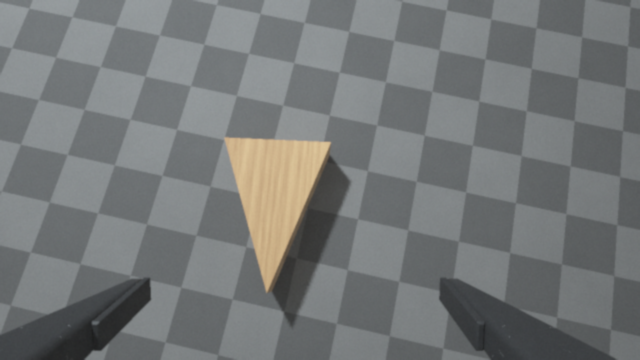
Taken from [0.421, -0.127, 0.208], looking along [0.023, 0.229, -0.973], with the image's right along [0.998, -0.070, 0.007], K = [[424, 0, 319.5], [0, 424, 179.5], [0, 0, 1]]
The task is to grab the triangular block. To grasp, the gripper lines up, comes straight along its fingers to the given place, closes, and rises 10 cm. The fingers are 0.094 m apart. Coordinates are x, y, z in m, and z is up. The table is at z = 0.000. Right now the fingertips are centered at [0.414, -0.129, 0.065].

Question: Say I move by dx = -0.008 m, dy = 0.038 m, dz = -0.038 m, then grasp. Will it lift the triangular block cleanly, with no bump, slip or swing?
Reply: No

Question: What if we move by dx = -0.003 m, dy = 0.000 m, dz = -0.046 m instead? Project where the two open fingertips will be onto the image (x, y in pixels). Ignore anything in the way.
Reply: [185, 286] and [403, 286]

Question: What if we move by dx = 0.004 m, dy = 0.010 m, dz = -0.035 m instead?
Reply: [195, 261] and [422, 261]
